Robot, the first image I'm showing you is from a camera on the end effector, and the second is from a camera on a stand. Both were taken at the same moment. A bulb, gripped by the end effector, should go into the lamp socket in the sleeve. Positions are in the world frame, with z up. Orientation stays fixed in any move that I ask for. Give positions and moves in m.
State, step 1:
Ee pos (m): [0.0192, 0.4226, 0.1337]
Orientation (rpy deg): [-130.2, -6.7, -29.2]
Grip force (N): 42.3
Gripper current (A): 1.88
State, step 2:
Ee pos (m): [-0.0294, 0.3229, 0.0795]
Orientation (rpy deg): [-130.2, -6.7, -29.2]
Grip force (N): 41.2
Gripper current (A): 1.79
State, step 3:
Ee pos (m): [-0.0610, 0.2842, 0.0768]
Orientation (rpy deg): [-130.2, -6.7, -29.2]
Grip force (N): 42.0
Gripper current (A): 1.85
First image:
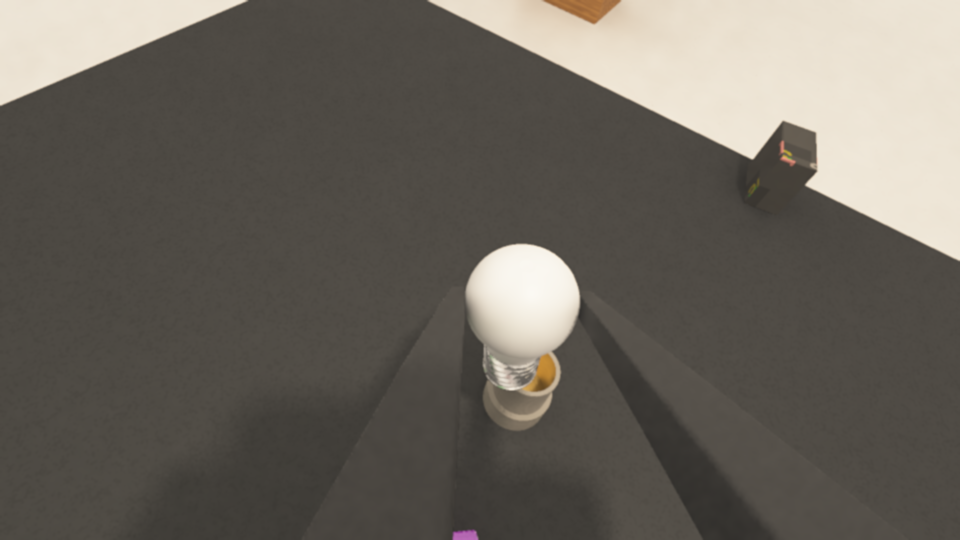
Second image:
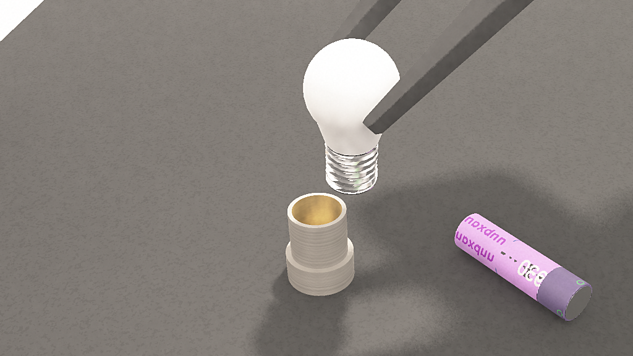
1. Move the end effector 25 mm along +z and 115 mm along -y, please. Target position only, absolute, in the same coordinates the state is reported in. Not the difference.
[-0.0610, 0.1692, 0.1018]
